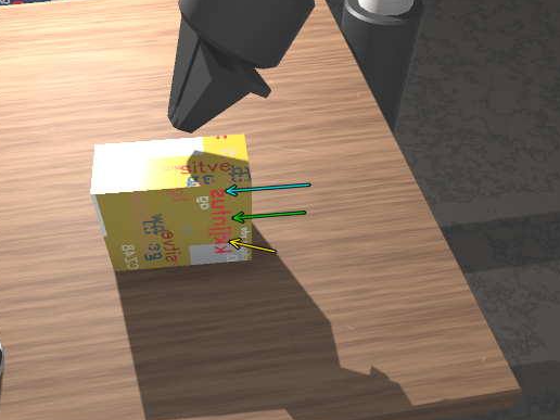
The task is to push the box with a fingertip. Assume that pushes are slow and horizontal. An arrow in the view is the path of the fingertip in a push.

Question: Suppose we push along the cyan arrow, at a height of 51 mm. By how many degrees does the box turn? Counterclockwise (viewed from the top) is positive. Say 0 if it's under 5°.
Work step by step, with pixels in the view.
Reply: The push goes from [309, 184] to [226, 191].
In the view, it goes mostly left.
The center of mass is at [177, 205]. Projected to the push's height, it's at [175, 195].
The push's line passes through the center of mass.
Pushing left, through the center of mass, slides it with almost no turn.
Answer: 0
